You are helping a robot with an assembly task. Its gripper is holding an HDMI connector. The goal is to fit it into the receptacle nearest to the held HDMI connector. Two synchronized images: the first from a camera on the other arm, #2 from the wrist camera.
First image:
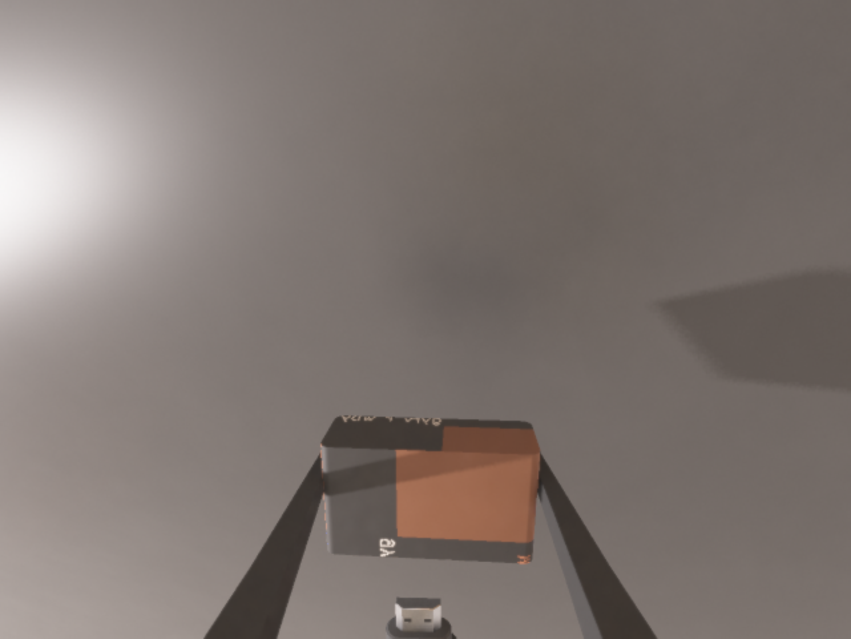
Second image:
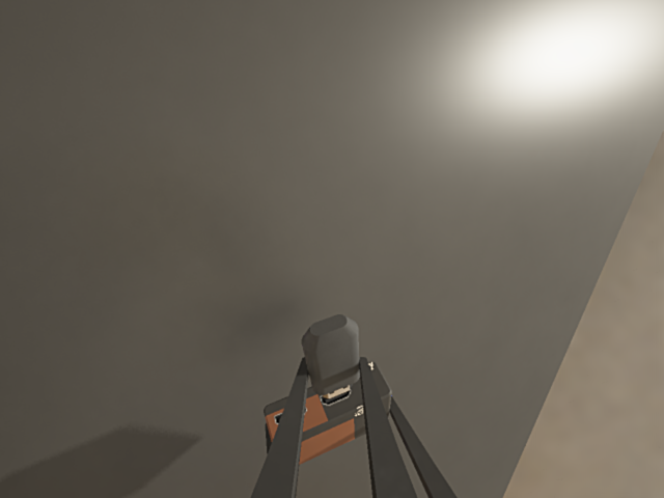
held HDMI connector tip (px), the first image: (418, 603)
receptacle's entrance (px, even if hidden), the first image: (416, 536)
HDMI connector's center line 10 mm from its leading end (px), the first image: (418, 629)
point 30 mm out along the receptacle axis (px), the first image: (416, 614)
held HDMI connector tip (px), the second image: (337, 389)
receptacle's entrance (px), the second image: (336, 396)
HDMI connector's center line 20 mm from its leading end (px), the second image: (334, 367)
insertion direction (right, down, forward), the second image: [0.05, 0.71, 0.70]
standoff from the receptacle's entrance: 19 mm
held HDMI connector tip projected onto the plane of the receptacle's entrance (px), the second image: (339, 408)
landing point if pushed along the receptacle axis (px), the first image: (417, 551)

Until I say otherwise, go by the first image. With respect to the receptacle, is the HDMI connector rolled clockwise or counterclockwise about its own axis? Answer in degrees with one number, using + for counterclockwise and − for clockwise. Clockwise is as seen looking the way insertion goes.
-1.2

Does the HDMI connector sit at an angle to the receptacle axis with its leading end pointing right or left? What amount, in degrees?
1.0° left

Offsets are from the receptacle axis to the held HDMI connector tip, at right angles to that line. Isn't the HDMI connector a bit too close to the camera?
Yes

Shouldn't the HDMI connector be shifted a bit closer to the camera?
No

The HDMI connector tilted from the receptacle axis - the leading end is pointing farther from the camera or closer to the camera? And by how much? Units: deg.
0.6° farther

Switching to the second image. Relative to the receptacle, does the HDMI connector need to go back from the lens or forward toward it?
Back from the lens, 6 mm.

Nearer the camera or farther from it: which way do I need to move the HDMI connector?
Farther from it.
